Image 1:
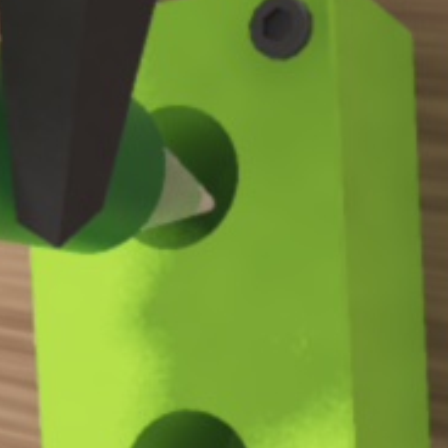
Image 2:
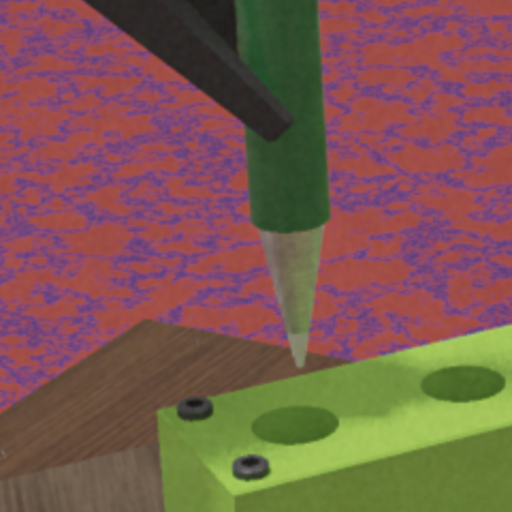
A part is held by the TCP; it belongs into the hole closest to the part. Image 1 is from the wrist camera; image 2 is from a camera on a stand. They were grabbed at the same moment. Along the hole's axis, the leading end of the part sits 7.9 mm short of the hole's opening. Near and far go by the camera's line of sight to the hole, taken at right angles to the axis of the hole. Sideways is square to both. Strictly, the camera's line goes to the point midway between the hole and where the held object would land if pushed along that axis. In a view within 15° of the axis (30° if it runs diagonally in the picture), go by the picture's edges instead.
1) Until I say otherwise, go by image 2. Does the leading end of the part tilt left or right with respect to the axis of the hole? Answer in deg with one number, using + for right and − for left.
0
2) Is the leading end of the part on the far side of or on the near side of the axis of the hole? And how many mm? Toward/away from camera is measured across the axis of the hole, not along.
far side, 8.2 mm
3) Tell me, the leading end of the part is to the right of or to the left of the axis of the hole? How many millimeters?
right, 1.6 mm
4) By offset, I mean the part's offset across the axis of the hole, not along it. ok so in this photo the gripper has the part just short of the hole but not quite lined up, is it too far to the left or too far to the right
too far to the right
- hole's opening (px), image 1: x=171, y=178
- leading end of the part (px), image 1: x=207, y=203
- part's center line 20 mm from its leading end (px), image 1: x=130, y=182
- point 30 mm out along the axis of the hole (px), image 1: x=50, y=141
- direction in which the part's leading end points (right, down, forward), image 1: [0.47, -0.09, 0.88]
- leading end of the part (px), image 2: x=300, y=365
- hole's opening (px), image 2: x=295, y=425
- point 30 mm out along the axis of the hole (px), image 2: x=285, y=270
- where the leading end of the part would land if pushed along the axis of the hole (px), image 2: x=302, y=404
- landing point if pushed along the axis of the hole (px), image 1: x=233, y=210
